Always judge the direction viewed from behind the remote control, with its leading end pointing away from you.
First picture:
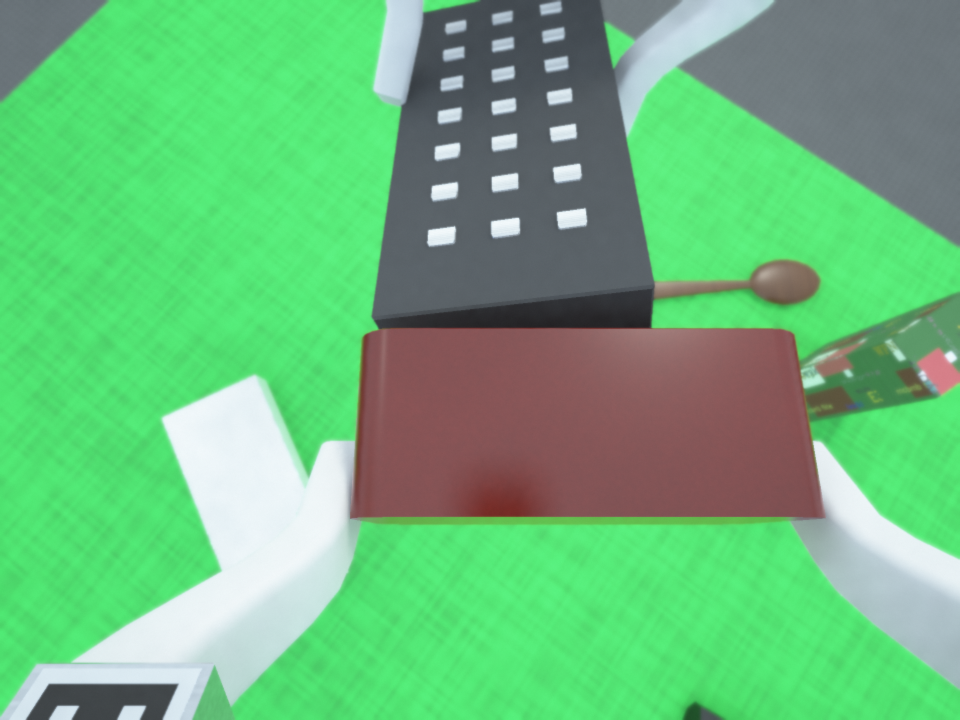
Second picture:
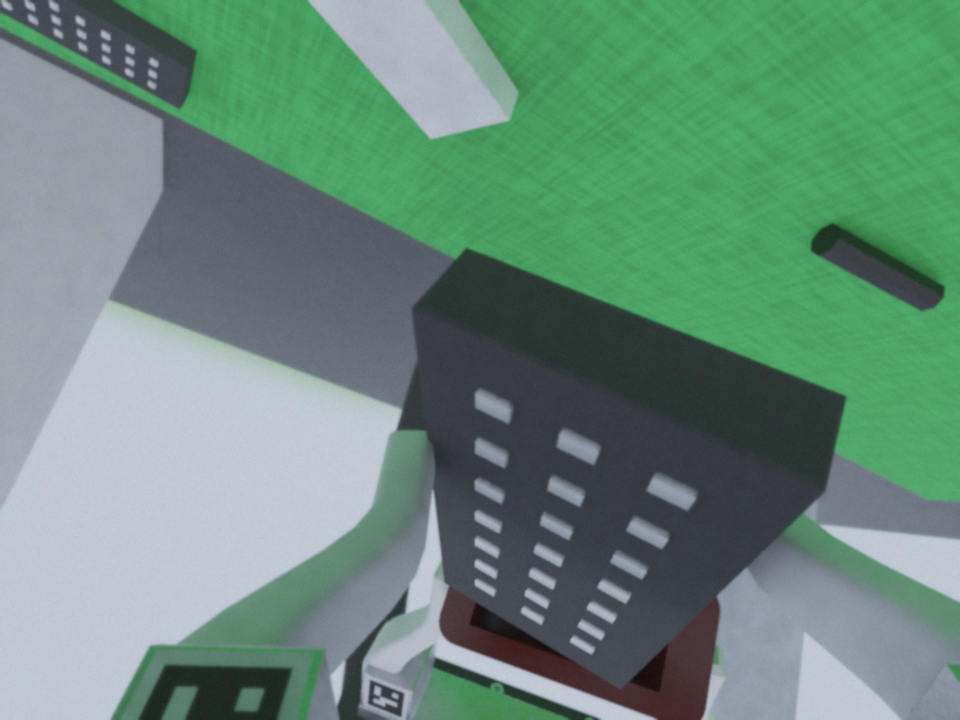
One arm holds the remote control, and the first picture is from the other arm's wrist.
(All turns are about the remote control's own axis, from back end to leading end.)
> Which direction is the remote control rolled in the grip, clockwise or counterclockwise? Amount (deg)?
Clockwise, 29 deg
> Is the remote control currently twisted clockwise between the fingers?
Yes
